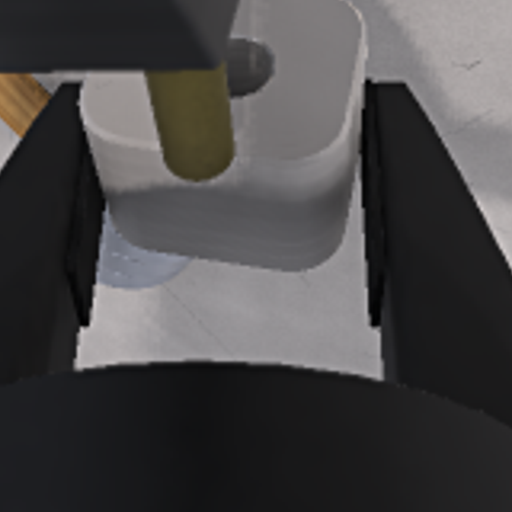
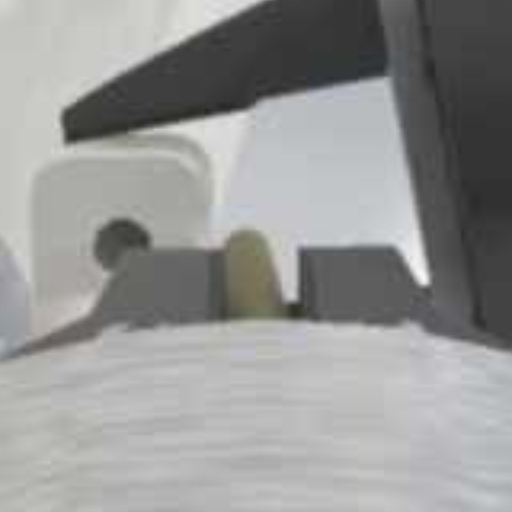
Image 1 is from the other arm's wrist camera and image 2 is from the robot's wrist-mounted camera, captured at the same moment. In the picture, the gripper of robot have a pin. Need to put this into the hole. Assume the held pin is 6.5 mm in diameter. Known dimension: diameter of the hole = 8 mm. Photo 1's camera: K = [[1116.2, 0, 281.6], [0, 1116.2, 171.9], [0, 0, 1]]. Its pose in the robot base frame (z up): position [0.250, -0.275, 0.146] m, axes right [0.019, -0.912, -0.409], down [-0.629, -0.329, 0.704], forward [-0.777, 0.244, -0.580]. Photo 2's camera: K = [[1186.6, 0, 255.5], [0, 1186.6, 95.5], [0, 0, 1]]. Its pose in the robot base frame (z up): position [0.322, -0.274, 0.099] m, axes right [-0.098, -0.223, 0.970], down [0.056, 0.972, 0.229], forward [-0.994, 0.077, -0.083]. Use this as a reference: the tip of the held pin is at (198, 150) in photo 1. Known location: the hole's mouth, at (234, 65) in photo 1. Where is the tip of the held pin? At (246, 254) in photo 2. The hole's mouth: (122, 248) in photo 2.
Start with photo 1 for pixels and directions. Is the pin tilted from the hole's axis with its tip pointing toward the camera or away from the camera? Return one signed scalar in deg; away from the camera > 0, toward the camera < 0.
2

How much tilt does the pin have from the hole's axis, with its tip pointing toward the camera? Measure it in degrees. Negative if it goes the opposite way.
-2

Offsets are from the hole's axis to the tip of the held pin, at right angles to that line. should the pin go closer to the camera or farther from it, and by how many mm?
farther from the camera, 16 mm

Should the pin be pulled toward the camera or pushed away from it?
pushed

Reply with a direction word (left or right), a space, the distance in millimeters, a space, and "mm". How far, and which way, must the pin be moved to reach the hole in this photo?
right 4 mm

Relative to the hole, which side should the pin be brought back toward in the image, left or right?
Right

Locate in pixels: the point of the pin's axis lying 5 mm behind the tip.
(193, 119)

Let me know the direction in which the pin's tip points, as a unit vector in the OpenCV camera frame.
[0.03, 0.52, 0.85]

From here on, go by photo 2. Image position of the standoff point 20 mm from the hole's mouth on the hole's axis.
(102, 283)

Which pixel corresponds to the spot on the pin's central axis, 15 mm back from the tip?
(250, 282)

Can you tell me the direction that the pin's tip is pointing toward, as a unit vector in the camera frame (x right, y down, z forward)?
[-0.04, -0.08, 1.00]

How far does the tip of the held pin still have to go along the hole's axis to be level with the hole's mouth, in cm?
0.8 cm

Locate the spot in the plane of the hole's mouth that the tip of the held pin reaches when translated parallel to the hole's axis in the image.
(246, 241)

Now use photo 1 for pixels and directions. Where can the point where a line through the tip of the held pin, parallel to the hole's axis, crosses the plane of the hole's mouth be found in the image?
(206, 199)

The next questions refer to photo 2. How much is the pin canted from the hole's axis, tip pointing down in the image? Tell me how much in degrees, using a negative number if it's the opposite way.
0
